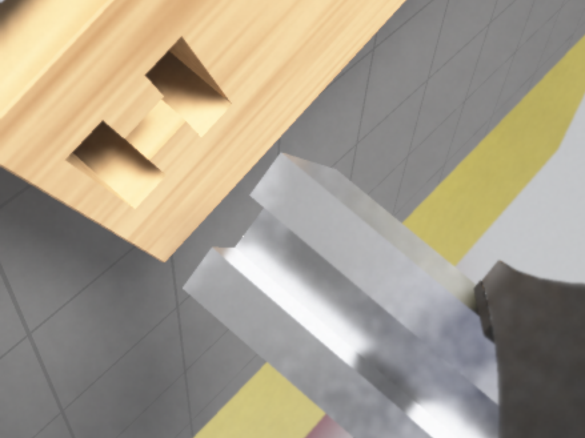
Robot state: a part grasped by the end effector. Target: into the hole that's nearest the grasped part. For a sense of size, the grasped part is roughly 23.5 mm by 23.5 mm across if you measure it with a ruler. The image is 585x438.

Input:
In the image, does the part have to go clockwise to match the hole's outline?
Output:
Yes.
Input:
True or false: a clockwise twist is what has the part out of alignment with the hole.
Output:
False
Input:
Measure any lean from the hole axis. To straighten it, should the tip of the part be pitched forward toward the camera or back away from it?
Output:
The tip should be pitched back away from the camera.
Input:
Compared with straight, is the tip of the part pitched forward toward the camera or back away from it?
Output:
The tip is pitched forward toward the camera.
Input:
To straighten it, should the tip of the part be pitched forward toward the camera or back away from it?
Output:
The tip should be pitched back away from the camera.
